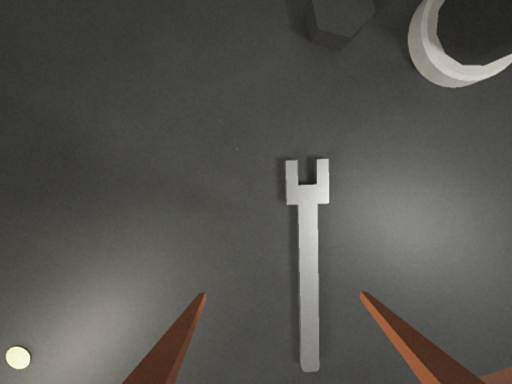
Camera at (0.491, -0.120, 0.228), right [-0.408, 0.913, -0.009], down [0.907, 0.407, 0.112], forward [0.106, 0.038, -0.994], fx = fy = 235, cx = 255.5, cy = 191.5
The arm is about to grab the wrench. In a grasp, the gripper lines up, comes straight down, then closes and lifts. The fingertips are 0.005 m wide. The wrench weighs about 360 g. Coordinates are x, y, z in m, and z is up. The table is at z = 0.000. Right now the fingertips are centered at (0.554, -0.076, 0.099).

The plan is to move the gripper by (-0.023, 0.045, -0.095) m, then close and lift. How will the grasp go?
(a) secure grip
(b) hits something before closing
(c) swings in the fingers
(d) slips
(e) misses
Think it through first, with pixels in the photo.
Open fingertips: (278, 240) and (370, 240)
Their height above the table: 0.004 m
Way in: clear.
The fingers overlap it by 0.006 m from their tips.
Width at the pads: 0.017 m
Once gripped, the pads press on it about 5° from head-on.
Weight: about 360 g
Center of mass: (307, 259), 0.019 m horizontally from the middle of where it's gripped
The pads can hold that.
Answer: a

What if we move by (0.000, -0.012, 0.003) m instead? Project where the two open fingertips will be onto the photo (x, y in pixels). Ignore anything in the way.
(185, 290) and (343, 289)

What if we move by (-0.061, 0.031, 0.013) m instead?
(303, 231) and (482, 229)

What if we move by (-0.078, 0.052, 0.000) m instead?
(345, 211) and (508, 209)

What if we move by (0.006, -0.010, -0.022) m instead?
(196, 280) and (329, 279)
